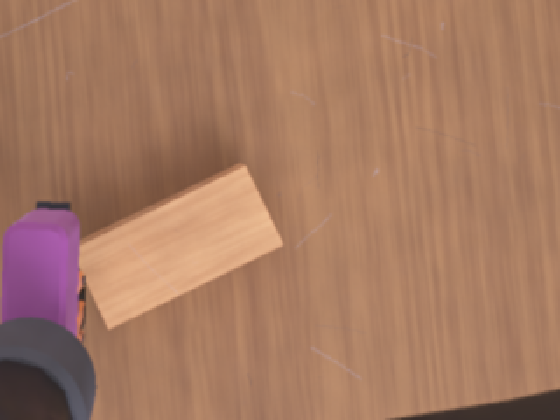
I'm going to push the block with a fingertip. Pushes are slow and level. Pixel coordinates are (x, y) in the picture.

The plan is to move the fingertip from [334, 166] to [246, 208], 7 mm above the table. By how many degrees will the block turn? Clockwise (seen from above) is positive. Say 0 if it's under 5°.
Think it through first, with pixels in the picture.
In the picture, it goes mostly left.
The center of mass is at [177, 243].
The push's line passes through the center of mass.
Pushing left, through the center of mass, slides it with almost no turn.
Answer: 0
